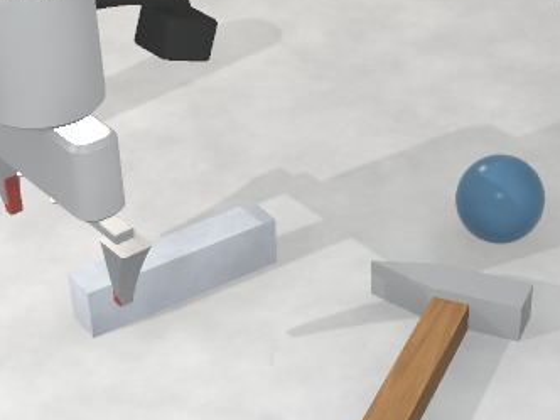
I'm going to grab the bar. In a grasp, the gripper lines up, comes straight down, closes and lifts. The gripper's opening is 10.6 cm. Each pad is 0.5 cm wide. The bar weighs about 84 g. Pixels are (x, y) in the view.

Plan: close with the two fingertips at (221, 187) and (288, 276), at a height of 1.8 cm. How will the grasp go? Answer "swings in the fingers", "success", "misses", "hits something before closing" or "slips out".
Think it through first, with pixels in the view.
Way in: clear.
The fingers overlap it by 1.4 cm from their tips.
Width at the pads: 2.5 cm
Once gripped, the pads press on it about 10° from head-on.
Weight: about 84 g
Center of mass: (176, 267), 5.6 cm horizontally from the middle of where it's gripped
The pads can hold that.
Answer: success
